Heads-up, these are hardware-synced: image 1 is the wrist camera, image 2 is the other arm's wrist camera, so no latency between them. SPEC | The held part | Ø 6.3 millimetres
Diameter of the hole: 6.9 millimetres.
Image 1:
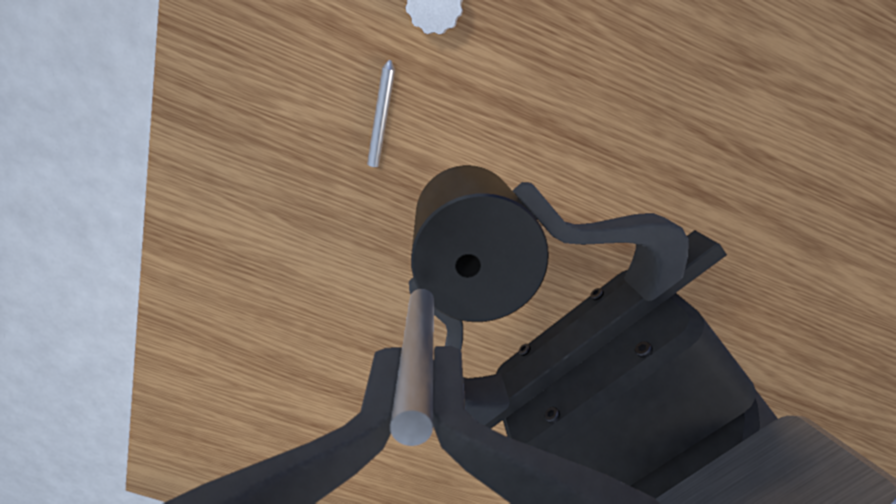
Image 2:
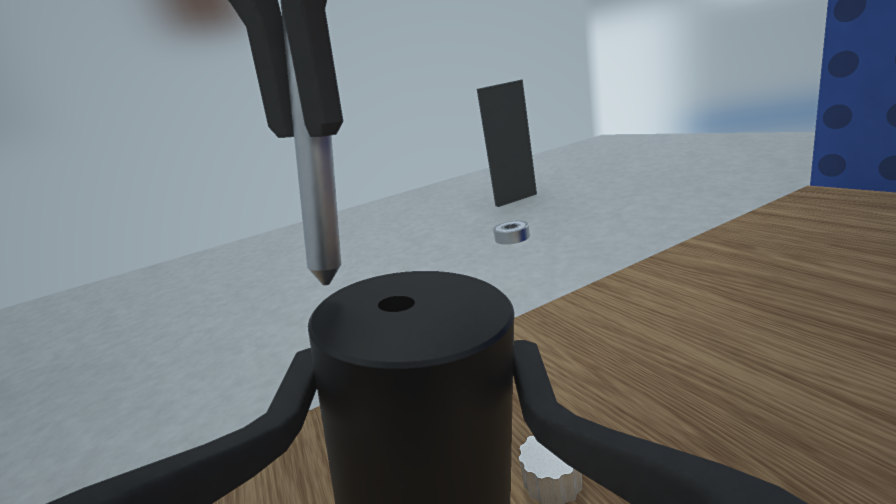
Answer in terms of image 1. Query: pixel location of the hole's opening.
x=467, y=265

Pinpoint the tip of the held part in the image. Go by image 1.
x=422, y=294

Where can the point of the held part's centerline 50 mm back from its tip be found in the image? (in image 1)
x=412, y=421

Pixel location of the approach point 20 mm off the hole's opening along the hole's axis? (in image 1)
x=475, y=299

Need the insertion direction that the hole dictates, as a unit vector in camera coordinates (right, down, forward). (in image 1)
[-0.04, -0.35, 0.94]

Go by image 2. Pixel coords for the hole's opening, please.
x=396, y=303

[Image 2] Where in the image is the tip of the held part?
x=326, y=284

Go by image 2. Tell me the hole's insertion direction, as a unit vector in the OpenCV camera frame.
[0.03, 0.94, 0.33]

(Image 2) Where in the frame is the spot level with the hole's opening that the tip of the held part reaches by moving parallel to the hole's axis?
x=328, y=298

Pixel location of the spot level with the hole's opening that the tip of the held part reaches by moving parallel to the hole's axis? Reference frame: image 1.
x=422, y=289

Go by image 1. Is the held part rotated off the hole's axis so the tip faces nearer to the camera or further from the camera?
further

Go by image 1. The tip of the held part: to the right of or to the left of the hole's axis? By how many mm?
left, 13 mm

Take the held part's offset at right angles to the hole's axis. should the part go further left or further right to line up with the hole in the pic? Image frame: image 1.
further right

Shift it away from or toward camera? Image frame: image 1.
Toward

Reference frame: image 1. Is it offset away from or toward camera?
Away

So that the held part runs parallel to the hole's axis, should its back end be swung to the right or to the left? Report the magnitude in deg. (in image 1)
right, 1°

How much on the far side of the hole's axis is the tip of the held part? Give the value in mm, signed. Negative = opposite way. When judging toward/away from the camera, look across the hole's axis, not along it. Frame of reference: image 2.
6

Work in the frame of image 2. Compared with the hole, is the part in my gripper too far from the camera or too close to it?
It's too far from the camera.
